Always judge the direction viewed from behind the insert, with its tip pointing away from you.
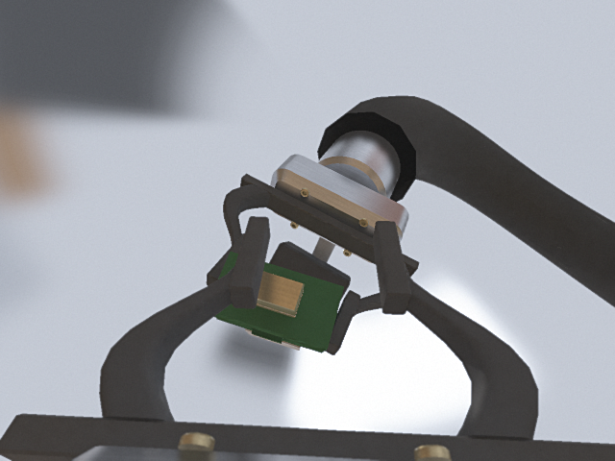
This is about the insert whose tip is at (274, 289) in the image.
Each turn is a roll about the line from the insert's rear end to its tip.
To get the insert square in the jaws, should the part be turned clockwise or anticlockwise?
Anticlockwise
